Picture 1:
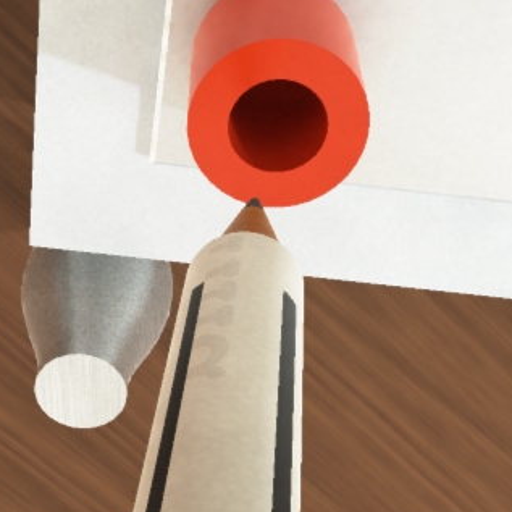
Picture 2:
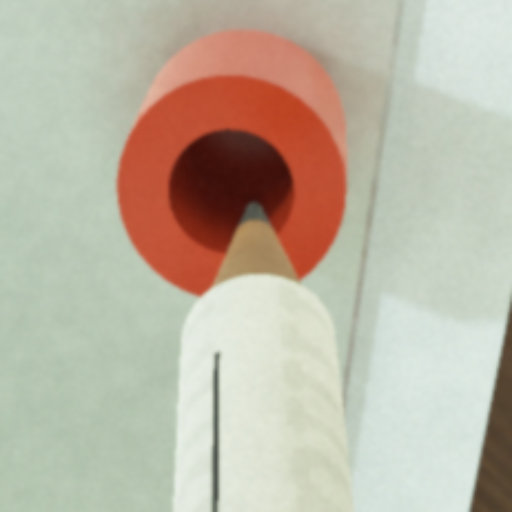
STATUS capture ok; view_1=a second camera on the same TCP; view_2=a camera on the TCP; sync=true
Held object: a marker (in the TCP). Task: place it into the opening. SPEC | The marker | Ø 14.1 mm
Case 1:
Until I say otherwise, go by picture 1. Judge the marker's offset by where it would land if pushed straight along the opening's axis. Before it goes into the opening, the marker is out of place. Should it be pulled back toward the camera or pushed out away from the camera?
Pulled back

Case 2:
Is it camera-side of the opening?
No.

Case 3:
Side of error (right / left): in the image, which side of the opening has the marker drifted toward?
Left

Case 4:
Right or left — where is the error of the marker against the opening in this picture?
Left

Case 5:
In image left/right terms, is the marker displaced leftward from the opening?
Yes

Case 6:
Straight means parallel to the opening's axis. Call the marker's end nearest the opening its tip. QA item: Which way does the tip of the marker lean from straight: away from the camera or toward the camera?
The tip leans 8.0° away from the camera.

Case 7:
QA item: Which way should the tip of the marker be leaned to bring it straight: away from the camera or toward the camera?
The tip should be leaned 8.0° toward the camera.

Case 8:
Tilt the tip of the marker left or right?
Left

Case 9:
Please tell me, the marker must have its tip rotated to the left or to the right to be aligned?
To the left.

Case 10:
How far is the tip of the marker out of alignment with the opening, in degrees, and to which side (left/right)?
2.8 degrees, right
